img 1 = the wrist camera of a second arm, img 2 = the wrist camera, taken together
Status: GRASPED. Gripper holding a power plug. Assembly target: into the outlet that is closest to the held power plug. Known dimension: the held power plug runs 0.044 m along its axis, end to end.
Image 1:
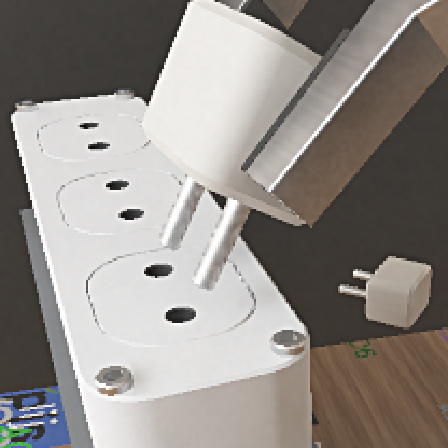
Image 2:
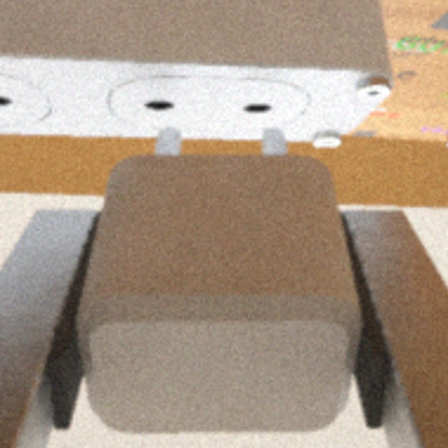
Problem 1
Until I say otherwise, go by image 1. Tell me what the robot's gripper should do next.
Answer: Swing the power plug's back end 30° to the left and 11° toward the viewer, pivoting on its tip. Twist it 6° clockwise, as seen from its back end. Shift the power plug 3 mm to the left and 1 mm away from the viewer. Then guide it straight in.
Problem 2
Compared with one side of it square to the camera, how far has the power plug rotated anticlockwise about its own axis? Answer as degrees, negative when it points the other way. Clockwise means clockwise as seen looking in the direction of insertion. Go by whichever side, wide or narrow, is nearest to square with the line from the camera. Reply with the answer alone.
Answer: 28
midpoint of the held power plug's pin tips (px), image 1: [183, 265]
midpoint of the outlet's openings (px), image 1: [169, 291]
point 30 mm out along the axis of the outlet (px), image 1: [148, 139]
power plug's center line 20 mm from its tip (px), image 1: [227, 168]
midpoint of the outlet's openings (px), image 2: [208, 107]
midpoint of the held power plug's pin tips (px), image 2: [221, 133]
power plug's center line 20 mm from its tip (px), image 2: [220, 222]
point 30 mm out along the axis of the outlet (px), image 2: [207, 280]
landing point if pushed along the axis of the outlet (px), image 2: [221, 101]
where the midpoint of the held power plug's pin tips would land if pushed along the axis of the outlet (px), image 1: [187, 293]
